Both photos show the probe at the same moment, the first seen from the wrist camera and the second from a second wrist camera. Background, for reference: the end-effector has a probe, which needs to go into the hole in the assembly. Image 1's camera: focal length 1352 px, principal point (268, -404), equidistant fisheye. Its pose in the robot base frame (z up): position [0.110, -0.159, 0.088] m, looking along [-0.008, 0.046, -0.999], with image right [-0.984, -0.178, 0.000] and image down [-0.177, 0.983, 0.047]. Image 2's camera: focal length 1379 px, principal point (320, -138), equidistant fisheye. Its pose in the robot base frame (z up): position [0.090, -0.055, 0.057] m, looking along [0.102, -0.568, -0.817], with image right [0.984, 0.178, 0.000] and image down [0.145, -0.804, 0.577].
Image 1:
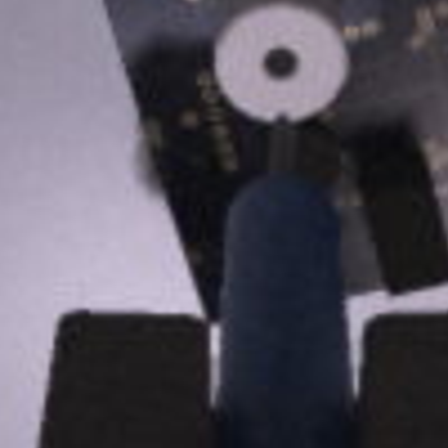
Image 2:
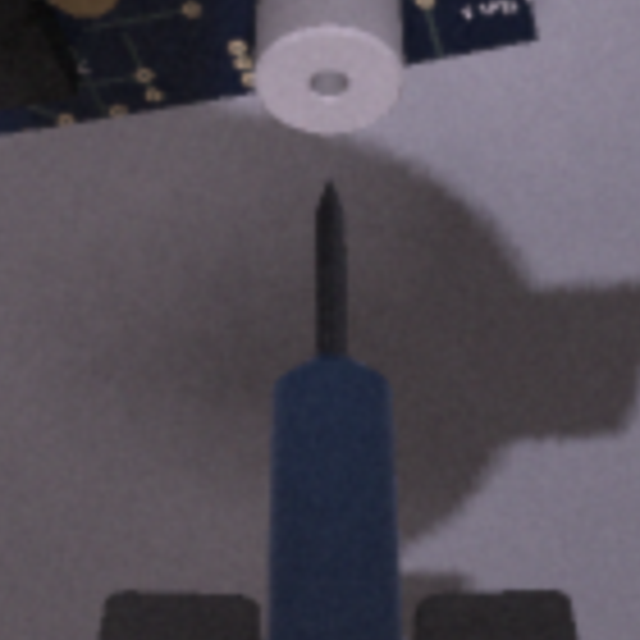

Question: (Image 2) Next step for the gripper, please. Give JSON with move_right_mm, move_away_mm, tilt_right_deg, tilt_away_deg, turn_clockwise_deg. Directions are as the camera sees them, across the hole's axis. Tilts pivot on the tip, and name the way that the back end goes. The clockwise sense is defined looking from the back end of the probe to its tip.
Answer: {"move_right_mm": 0.0, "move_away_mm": 0.2, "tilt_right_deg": 0, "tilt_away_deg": 0, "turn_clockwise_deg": 0}
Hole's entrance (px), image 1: (280, 63)
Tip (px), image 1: (281, 113)
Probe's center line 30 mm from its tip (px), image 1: (284, 349)
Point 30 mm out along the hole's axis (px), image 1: (285, 260)
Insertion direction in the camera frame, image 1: [0.00, -0.05, 1.00]
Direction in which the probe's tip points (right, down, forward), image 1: [0.00, -0.05, 1.00]
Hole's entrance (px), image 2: (329, 86)
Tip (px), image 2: (329, 180)
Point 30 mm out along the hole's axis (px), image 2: (331, 475)
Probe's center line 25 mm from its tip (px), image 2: (333, 534)
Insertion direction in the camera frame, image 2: [0.00, -0.58, 0.82]
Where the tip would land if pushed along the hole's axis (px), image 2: (329, 83)
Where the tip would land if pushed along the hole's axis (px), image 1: (280, 66)
